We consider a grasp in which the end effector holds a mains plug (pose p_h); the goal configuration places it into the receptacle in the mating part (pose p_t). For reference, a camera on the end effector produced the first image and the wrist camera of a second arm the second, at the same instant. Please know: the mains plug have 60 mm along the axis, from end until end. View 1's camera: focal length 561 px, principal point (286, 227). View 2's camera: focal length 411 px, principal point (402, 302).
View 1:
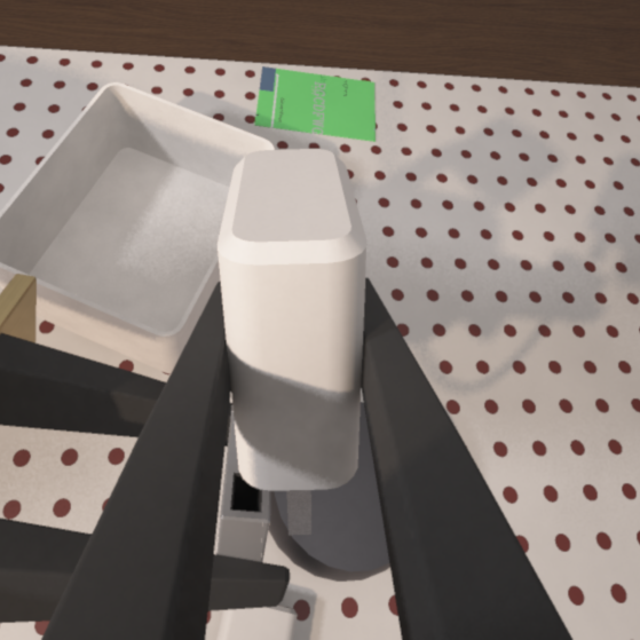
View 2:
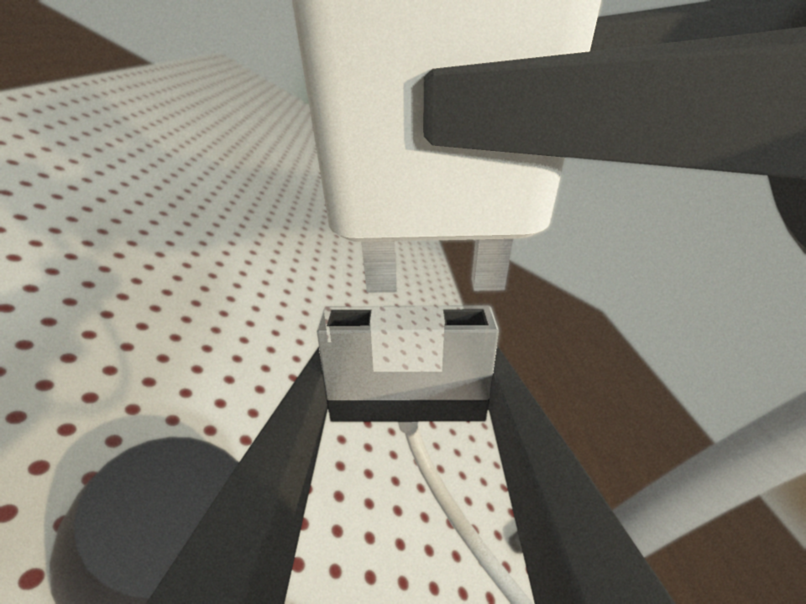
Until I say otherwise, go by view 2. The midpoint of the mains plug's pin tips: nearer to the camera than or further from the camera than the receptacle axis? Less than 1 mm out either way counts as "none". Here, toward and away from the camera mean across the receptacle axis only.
further
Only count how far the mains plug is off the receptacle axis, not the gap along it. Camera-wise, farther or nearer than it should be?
Farther
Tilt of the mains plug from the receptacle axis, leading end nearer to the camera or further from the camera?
further
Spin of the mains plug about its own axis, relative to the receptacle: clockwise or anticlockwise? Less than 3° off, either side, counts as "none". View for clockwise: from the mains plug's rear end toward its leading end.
none
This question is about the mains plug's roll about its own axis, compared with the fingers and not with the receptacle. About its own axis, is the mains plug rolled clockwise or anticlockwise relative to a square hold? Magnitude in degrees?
0°
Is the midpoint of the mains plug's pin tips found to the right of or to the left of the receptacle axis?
right
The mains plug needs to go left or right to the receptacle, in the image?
Left
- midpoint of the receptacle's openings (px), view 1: (250, 444)
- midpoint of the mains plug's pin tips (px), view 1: (298, 468)
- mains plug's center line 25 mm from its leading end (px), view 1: (295, 369)
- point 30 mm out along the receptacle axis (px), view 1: (266, 328)
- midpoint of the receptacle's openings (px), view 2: (407, 317)
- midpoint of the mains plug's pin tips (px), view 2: (434, 287)
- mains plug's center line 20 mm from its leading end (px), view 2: (437, 199)
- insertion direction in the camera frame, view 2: [0.01, 0.85, 0.52]
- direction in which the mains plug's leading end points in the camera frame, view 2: [0.03, 0.76, 0.65]
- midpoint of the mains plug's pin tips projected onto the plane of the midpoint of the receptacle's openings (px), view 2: (434, 291)
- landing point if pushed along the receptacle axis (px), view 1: (297, 472)
